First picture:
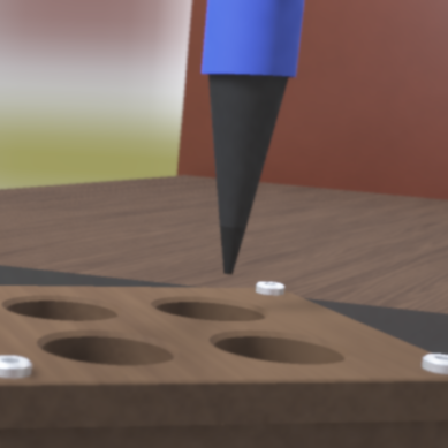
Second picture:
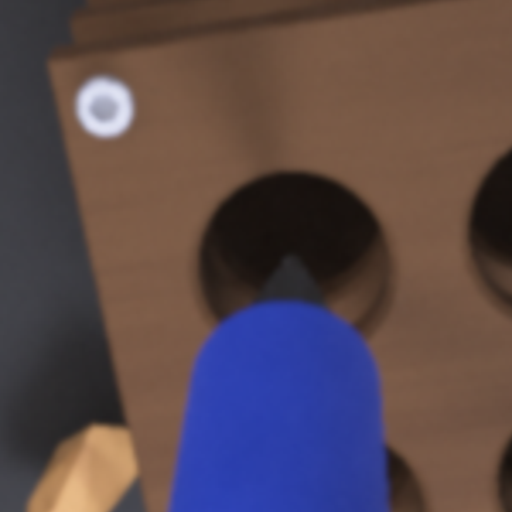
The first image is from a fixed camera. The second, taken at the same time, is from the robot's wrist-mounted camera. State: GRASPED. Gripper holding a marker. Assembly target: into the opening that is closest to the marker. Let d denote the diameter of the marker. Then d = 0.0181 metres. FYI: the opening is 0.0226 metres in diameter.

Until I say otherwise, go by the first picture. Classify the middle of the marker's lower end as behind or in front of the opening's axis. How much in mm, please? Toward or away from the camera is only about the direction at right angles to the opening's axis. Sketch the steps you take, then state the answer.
The first picture: leading end at (228, 273), opening at (210, 308)
The second picture: leading end at (292, 263), opening at (293, 269)
Let g be the gap along the axis, d the offset away from the first picture's camera, and s the offset to the right in the first picture
s ≈ 2.9 mm
In the first picture it looks 7.4 mm out along the axis: 0.98 g + 0.19 d = 7.4
In the second picture it looks -0.2 mm across the axis (right is positive): -0.98 d + 0.2 s = -0.2
Solving: g = 7.4 mm, d = 0.8 mm
Final answer: 0.8 mm behind
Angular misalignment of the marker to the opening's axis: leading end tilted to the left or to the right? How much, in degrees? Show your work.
Leading end at (228, 273)
50 mm back along its center line: (253, 20)
If it were straight, that would be at (254, 20)
The difference has a component of 0.2 px to the left
At about 5.27 px/mm, that's 0.2 / 5.27 = 0.0 mm
Its back end leans asin(0.0 / 50) = 0° that way
Final answer: 0°
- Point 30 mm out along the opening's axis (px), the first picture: (224, 162)
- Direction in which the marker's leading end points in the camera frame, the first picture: [-0.05, 0.97, 0.24]
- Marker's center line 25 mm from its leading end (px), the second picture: (288, 340)
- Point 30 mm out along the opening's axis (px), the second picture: (289, 360)
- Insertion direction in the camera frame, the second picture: [0.00, -0.52, 0.86]
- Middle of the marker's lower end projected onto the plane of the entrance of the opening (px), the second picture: (293, 244)
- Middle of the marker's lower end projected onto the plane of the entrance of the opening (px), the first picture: (224, 308)
